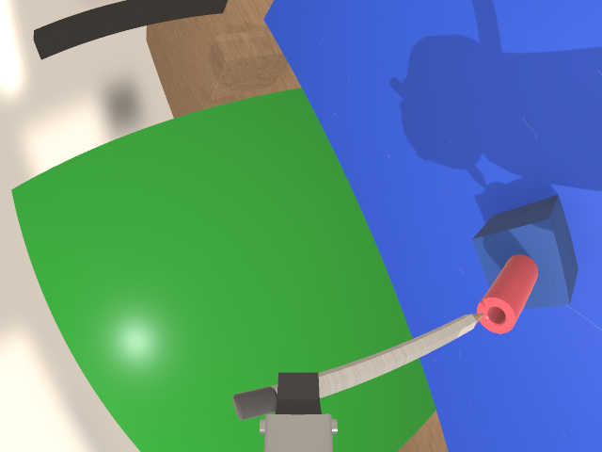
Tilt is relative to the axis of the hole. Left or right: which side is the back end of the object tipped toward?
Left
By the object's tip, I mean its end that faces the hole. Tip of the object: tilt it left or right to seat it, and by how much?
Left by 14°
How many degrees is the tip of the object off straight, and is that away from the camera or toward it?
15°, away from the camera
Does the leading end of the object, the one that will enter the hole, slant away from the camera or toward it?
away
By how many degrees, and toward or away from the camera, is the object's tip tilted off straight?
15 degrees, away from the camera.
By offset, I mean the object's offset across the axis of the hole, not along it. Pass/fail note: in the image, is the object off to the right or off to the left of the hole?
Off to the left
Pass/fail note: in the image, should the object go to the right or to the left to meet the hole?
To the right
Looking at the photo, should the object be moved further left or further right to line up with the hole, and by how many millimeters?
Further right, 7.8 mm
